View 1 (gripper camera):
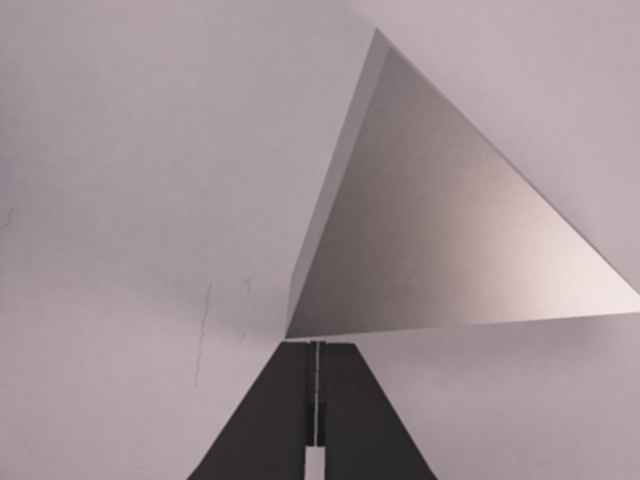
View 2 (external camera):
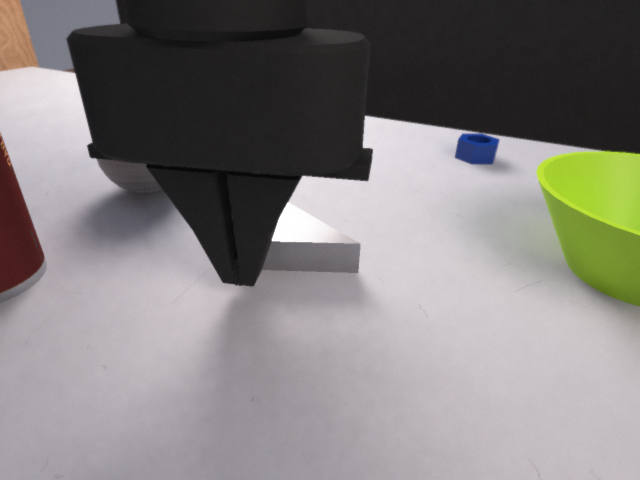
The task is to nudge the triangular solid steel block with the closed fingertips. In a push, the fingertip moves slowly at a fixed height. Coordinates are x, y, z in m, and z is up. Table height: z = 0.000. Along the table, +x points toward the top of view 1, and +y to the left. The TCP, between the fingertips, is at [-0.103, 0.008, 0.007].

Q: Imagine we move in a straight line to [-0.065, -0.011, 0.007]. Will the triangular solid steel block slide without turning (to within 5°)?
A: No.
